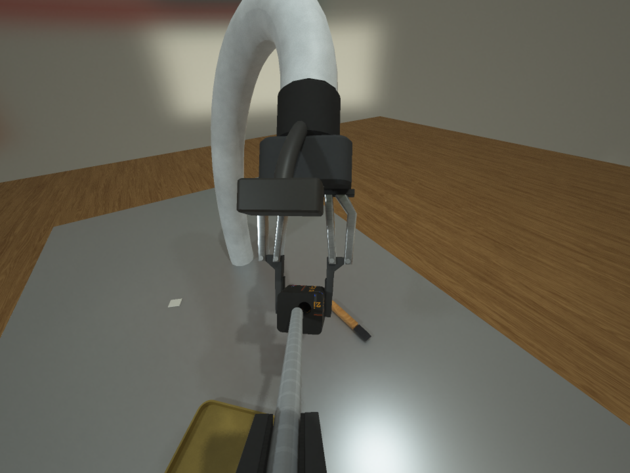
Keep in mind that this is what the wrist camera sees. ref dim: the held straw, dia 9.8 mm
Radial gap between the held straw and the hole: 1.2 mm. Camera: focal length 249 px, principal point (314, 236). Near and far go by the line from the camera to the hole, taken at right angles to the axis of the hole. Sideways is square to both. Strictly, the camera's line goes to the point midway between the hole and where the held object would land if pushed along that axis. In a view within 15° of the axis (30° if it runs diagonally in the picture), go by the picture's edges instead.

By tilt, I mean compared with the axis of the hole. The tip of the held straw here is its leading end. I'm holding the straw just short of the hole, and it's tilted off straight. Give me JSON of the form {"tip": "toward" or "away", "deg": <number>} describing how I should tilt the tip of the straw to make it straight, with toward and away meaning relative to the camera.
{"tip": "toward", "deg": 5}
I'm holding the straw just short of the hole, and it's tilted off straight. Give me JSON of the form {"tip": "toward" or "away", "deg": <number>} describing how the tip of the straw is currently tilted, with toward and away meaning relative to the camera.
{"tip": "away", "deg": 5}
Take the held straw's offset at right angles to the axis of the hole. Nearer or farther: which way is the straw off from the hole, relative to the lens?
Farther
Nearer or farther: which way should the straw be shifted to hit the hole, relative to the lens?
Nearer
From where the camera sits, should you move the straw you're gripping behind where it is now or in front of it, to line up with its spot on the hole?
In front
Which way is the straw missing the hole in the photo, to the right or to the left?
It's missing it to the left.
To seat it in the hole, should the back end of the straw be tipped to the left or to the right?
left
